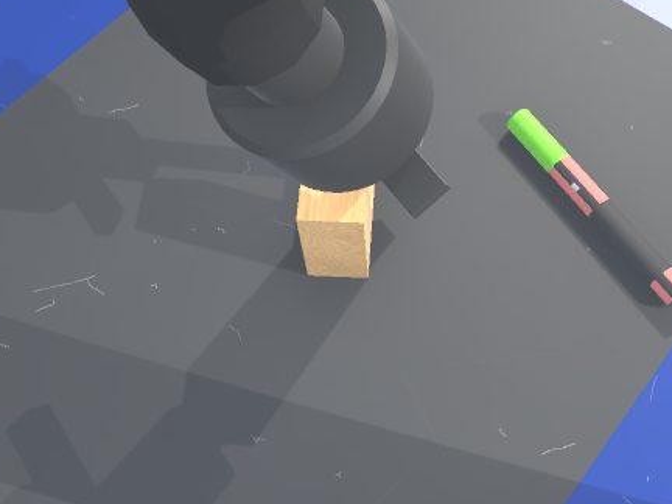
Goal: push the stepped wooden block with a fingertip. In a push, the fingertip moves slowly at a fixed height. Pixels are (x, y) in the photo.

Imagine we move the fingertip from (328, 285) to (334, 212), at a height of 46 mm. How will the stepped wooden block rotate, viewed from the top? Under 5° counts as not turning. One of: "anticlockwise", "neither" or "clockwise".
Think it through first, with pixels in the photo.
In the photo, it goes mostly up.
The center of mass is at (338, 213). Projected to the push's height, it's at (336, 199).
The push's line passes through the center of mass.
Pushing up, through the center of mass, slides it with almost no turn.
Answer: neither
